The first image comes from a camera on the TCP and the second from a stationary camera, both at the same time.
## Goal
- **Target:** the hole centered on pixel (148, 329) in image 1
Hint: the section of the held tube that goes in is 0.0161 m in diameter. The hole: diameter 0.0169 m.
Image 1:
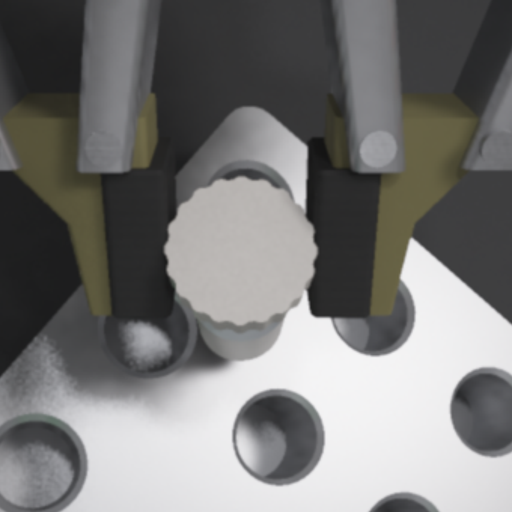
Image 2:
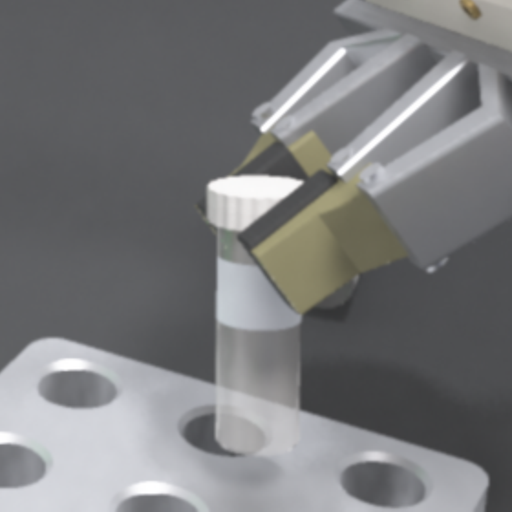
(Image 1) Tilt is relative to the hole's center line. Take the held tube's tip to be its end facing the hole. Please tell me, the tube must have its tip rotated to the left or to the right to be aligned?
To the left.

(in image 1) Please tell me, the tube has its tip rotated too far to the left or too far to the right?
Too far to the right.

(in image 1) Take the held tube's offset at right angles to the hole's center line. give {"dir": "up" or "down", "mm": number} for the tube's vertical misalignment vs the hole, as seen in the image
{"dir": "up", "mm": 1}

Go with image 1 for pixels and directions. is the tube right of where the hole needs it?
yes
